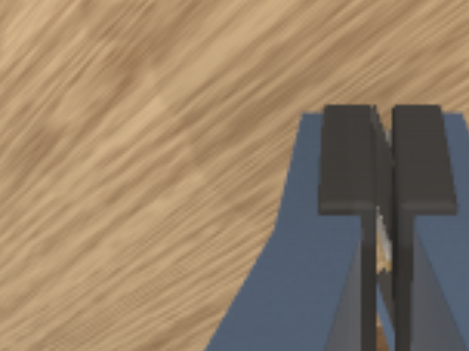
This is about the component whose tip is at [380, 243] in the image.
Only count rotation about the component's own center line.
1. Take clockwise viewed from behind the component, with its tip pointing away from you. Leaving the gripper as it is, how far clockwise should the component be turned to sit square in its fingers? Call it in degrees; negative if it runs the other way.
15

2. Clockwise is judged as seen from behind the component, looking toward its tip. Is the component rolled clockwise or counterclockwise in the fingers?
Counterclockwise
